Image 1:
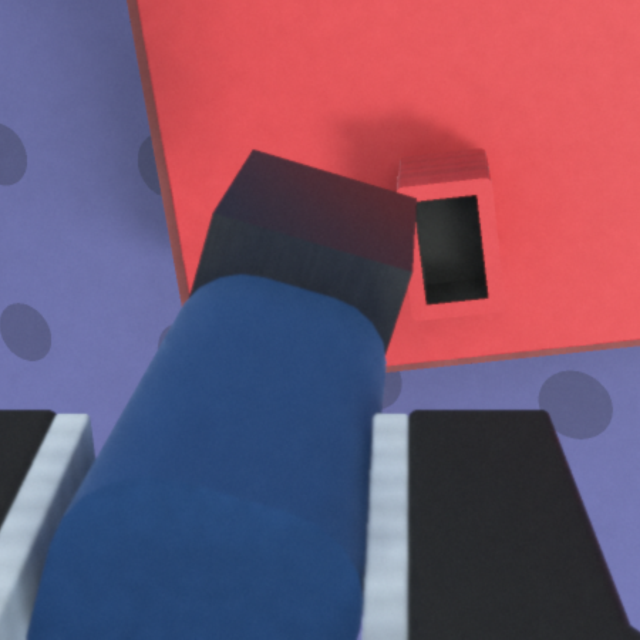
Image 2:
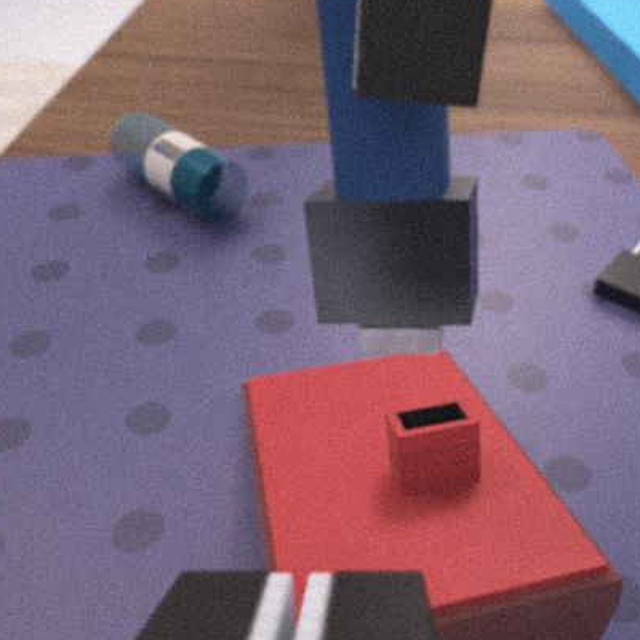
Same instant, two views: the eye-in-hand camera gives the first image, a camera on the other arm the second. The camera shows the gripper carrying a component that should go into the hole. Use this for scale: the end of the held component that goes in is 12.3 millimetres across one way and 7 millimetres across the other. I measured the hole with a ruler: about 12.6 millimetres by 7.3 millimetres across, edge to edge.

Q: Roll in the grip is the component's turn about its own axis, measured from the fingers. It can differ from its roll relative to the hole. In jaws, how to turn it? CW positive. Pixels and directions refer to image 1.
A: -17°
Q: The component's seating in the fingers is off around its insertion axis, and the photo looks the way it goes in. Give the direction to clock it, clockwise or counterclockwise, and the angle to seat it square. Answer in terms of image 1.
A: counterclockwise, 17°
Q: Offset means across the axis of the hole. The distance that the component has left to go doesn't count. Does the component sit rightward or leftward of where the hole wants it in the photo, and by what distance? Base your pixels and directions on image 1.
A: Leftward, 14.6 mm
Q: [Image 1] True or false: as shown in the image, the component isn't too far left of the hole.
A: False
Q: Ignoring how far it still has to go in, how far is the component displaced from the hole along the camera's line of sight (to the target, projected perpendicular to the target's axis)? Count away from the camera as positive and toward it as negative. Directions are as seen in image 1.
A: -4.3 mm
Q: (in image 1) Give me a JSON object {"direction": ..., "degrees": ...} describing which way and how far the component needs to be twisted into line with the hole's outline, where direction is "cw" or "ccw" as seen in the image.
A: {"direction": "ccw", "degrees": 24}
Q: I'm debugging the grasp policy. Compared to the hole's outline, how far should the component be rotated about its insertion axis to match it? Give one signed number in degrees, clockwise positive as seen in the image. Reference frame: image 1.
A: -24°
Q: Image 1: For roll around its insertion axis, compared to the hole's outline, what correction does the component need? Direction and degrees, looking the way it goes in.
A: Counterclockwise 24°
